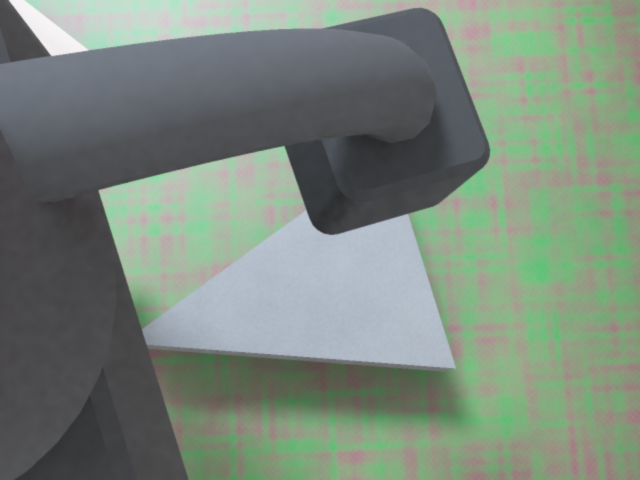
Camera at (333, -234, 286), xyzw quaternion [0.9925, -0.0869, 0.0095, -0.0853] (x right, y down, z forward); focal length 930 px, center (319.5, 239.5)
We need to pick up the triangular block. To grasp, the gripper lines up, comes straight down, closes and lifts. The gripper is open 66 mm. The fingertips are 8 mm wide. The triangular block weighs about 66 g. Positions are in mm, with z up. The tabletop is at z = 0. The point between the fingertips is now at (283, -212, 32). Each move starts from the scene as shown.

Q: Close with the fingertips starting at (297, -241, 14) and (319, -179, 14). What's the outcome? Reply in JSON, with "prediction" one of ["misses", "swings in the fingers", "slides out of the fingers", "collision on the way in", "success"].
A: {"prediction": "success"}

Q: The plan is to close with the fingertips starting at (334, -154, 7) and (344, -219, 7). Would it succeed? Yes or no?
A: No

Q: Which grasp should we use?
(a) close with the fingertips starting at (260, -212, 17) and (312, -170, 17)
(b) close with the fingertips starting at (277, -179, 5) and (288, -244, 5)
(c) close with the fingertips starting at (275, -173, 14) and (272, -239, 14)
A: (b)
